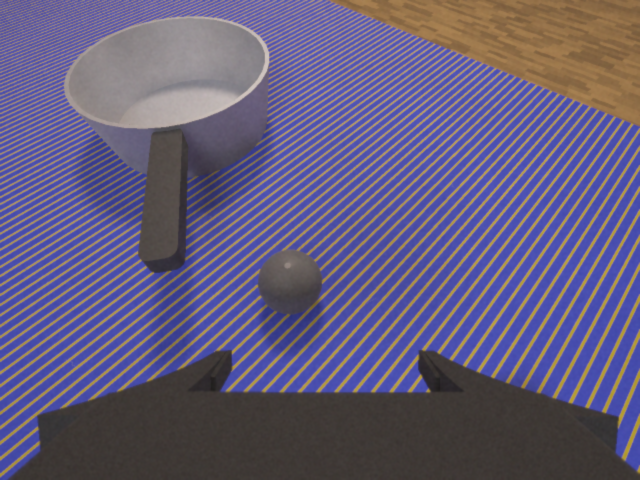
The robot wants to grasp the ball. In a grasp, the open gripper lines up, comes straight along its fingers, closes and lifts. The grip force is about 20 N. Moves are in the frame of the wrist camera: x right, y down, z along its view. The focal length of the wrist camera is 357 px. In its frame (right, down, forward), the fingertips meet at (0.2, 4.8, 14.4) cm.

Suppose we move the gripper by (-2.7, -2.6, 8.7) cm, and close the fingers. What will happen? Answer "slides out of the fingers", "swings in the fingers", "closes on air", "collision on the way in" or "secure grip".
secure grip
